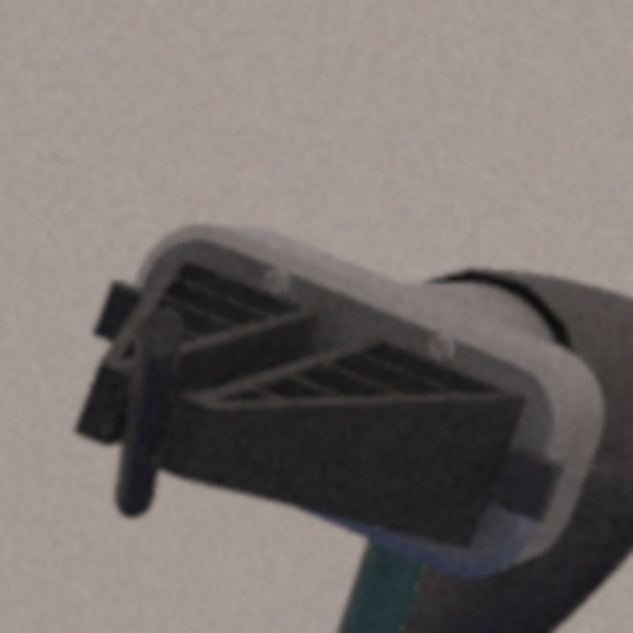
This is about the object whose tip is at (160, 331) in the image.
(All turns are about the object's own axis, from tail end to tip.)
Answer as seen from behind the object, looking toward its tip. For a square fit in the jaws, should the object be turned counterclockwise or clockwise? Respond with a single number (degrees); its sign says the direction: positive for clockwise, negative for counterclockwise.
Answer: -20.8
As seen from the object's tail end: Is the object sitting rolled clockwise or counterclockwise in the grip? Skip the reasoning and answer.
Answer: Clockwise
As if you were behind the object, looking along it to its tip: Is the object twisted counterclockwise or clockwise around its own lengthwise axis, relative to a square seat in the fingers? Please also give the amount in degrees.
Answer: Clockwise, 20.8 deg
